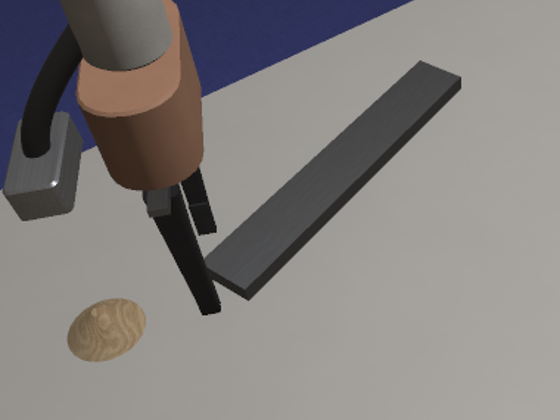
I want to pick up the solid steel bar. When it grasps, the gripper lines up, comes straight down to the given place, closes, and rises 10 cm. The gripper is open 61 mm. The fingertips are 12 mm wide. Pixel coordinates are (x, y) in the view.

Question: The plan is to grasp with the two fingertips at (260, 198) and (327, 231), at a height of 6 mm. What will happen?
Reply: It swings in the fingers, since they grip too far from its center of mass.
